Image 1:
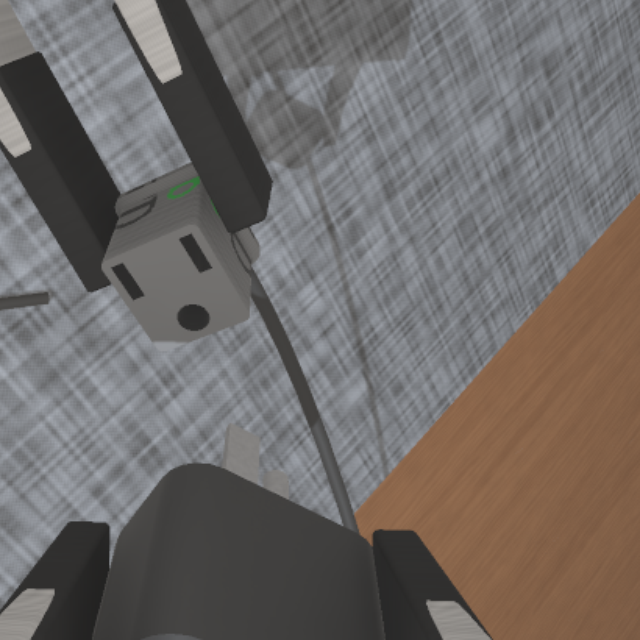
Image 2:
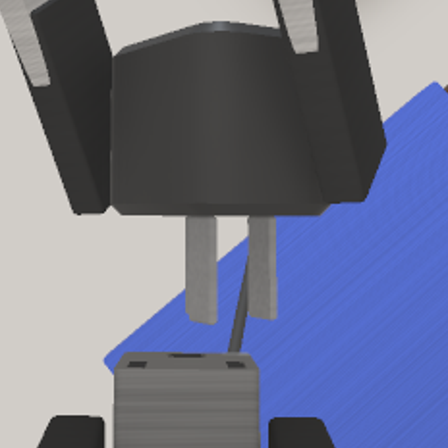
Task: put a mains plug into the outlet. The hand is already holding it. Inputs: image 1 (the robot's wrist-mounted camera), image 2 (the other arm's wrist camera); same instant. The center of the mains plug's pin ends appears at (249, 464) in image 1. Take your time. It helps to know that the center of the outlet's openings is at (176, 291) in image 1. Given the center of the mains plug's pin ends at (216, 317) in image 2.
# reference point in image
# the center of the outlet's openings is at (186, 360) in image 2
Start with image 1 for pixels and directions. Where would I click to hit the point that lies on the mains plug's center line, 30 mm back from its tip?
(240, 608)
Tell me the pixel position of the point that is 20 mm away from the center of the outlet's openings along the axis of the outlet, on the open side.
(161, 370)
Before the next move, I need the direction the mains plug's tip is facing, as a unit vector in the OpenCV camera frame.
[0.08, -0.49, 0.87]
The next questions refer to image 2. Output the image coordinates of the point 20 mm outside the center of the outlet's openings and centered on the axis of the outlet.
(187, 210)
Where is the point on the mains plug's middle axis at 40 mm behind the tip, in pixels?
(215, 94)
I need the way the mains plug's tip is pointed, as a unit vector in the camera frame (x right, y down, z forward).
[0.00, 0.99, -0.15]
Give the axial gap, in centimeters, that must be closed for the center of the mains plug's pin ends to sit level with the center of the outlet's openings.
0.32 cm
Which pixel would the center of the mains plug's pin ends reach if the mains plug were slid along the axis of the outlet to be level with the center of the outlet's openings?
(216, 336)
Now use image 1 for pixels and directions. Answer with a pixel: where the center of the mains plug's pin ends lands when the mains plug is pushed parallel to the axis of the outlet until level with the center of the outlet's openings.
(249, 451)
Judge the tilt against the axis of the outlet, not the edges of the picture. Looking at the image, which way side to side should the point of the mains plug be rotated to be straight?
Left
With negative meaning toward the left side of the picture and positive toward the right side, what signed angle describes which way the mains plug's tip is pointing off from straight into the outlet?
+2°
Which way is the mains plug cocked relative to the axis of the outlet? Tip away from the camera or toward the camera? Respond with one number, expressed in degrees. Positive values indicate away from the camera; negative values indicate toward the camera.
+3
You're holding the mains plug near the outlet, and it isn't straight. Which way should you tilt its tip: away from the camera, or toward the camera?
toward
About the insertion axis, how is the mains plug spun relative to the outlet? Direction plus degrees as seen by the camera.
CCW 33°
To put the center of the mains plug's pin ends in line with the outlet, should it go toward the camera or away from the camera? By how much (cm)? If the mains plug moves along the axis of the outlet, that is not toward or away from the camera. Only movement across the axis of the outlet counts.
Toward, 3.54 cm
